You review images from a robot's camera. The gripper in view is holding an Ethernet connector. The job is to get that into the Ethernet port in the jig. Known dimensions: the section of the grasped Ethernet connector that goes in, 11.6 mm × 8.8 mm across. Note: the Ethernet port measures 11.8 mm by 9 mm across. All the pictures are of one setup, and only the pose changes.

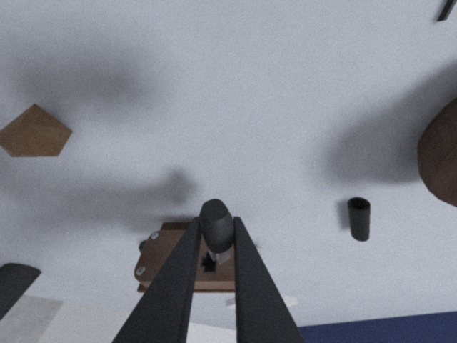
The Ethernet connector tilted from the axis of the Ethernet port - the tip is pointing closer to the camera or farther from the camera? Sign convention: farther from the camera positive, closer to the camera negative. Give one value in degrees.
-3

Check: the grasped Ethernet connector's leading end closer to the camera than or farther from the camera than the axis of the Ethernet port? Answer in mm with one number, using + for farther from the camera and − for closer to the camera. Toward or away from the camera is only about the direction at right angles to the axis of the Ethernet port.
-4.5
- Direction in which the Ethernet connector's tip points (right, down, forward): [0.03, 0.82, 0.58]
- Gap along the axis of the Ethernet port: 20.7 mm

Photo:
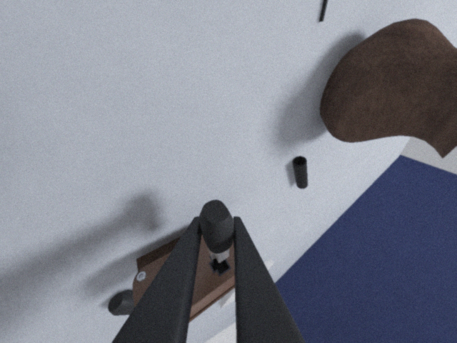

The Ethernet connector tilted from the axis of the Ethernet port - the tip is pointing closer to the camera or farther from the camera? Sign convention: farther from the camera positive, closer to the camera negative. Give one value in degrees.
0

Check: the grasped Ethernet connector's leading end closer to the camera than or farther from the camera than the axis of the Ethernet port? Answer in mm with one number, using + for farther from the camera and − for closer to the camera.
0.0
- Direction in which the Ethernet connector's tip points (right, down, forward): [0.00, 0.79, 0.62]
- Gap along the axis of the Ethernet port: 15.9 mm

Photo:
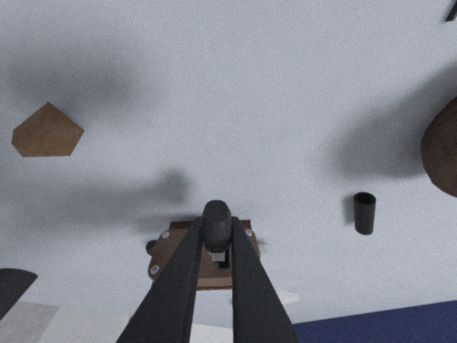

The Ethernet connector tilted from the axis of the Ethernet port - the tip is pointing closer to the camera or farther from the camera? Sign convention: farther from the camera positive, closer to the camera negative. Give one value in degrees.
0

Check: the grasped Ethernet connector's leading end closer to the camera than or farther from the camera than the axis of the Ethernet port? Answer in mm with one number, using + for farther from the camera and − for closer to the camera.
-3.4
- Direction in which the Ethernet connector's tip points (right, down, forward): [0.00, 0.79, 0.62]
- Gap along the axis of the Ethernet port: 19.7 mm
